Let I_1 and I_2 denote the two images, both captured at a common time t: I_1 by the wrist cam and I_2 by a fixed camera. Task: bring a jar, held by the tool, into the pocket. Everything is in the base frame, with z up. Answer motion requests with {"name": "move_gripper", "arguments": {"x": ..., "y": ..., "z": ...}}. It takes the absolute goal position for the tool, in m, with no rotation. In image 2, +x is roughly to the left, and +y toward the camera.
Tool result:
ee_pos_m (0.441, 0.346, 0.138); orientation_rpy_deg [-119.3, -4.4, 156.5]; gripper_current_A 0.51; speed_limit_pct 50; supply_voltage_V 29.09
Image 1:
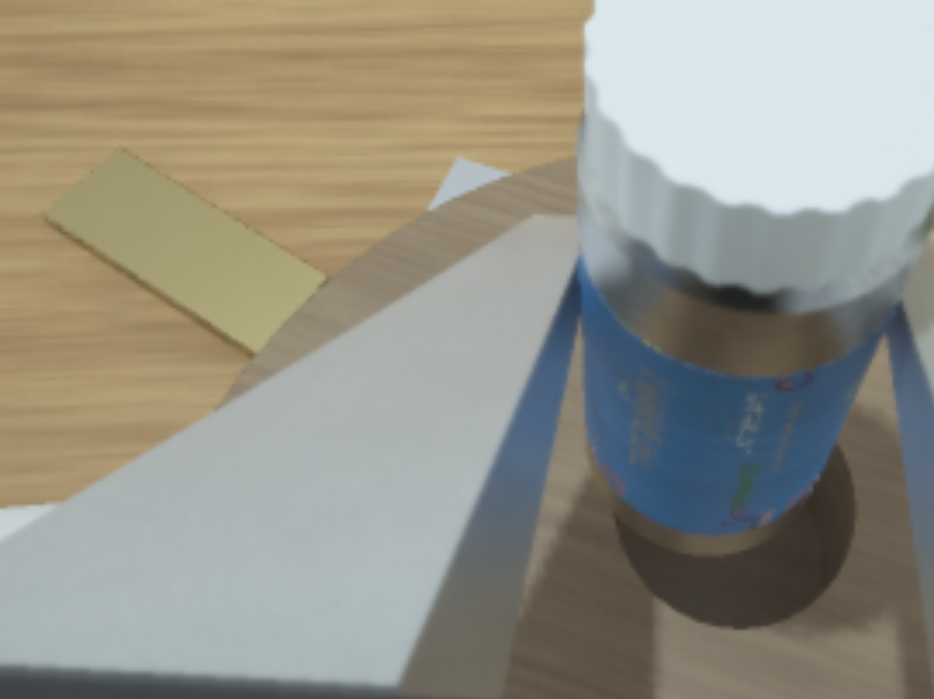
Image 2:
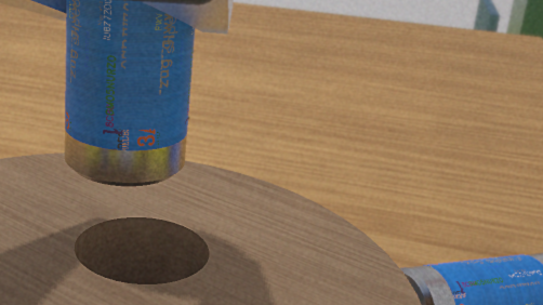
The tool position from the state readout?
(0.441, 0.346, 0.138)

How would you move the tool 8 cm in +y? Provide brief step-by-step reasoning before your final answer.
Now at (0.441, 0.346, 0.138)
Move by (0.000, 0.080, 0.000)
x: 0.441 + 0.000 = 0.441
y: 0.346 + 0.080 = 0.426
z: 0.138 + 0.000 = 0.138
Answer: {"name": "move_gripper", "arguments": {"x": 0.441, "y": 0.426, "z": 0.138}}
